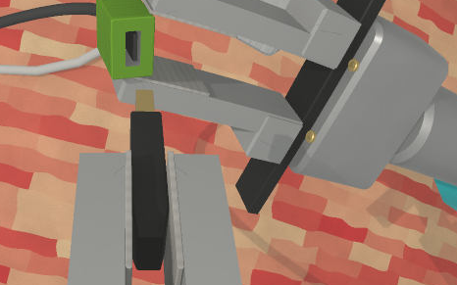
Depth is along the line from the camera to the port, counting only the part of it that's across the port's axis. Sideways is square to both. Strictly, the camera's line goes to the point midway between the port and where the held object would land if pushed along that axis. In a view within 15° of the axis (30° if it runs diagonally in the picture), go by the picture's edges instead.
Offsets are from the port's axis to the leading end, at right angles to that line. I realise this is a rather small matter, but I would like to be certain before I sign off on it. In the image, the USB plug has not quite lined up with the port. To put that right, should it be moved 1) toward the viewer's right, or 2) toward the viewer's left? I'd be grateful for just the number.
1
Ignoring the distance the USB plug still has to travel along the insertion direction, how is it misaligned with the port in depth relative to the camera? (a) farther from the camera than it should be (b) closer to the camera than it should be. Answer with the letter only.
a
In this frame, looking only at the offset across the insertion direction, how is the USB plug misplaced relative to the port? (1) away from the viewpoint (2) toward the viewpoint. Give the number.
1
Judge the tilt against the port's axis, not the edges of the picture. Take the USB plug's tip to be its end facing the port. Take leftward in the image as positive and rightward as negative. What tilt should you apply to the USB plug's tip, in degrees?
13.2°
